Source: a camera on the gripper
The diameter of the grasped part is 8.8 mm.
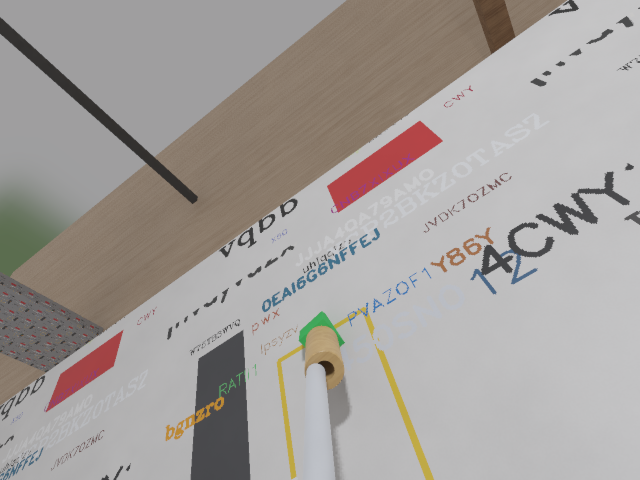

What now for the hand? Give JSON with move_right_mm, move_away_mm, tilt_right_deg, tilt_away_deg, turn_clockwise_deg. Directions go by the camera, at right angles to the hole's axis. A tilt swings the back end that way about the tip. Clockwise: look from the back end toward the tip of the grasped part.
{"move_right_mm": 4.1, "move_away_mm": -0.3, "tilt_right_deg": 0, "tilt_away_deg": 0, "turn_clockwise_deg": 0}
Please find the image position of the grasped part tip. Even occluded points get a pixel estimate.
(315, 372)
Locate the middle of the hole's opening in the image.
(324, 370)
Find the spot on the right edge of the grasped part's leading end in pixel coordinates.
(325, 372)
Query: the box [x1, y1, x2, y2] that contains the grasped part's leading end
[306, 363, 325, 382]
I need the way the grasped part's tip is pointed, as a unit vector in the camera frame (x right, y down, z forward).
[-0.02, -0.03, 1.00]
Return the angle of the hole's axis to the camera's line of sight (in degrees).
20
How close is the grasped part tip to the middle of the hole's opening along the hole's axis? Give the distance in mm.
1 mm
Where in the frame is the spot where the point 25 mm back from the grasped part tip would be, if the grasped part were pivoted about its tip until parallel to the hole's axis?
(316, 396)
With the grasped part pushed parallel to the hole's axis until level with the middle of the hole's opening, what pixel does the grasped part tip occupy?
(315, 371)
